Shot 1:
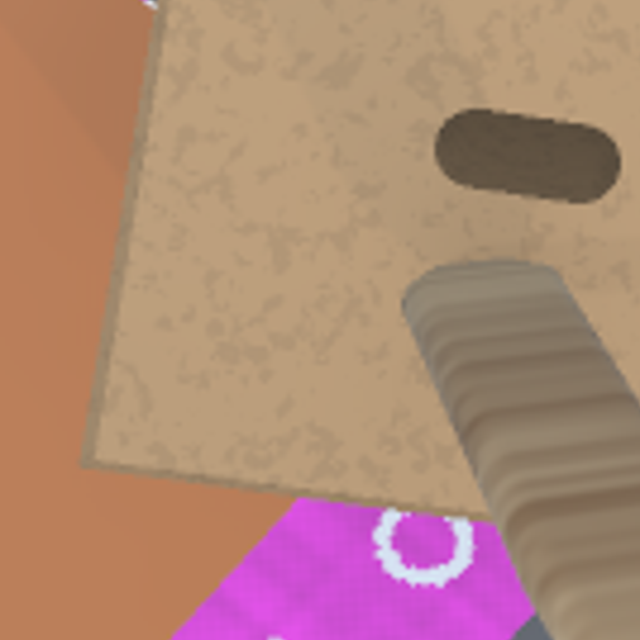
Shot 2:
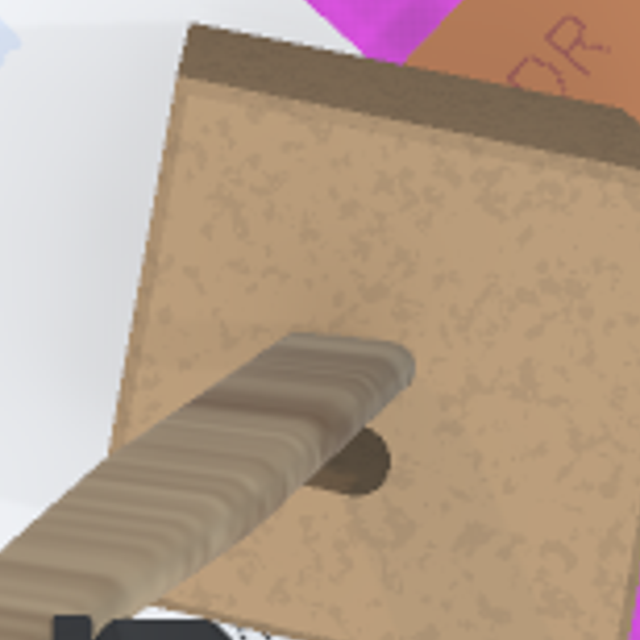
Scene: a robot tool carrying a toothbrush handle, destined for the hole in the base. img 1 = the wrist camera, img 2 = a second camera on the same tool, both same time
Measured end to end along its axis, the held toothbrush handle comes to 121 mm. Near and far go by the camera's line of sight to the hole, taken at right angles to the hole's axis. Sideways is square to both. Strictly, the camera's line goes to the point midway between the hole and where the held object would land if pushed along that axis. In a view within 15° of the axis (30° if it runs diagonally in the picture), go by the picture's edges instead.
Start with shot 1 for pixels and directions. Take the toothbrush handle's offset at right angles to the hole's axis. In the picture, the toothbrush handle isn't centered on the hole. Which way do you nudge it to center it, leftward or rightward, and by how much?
Rightward, 0.6 mm

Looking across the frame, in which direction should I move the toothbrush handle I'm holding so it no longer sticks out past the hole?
To the right.

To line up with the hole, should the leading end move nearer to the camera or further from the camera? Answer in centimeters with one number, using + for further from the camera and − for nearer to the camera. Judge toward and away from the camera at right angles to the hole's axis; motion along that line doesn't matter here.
-0.90

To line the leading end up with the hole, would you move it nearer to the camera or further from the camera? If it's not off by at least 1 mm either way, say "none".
Nearer

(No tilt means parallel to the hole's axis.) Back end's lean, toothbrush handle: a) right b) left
a

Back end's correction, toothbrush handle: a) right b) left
b

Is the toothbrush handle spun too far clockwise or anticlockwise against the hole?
anticlockwise

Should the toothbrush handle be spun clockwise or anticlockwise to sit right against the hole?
clockwise
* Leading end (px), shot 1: (472, 276)
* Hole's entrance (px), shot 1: (528, 156)
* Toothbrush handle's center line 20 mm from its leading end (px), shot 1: (527, 379)
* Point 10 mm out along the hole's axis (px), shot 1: (514, 193)
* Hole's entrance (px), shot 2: (309, 449)
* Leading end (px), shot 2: (357, 351)
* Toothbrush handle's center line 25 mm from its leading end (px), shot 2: (273, 418)
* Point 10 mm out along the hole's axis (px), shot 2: (312, 489)
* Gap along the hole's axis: 0.10 cm
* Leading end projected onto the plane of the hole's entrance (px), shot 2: (357, 348)
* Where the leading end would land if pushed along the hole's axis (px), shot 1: (474, 272)

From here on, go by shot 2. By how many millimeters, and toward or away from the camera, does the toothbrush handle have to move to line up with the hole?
7.6 mm away from the camera.

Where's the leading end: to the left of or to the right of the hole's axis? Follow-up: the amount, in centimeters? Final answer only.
0.49 cm right

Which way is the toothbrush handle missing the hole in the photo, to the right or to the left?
It's missing it to the right.
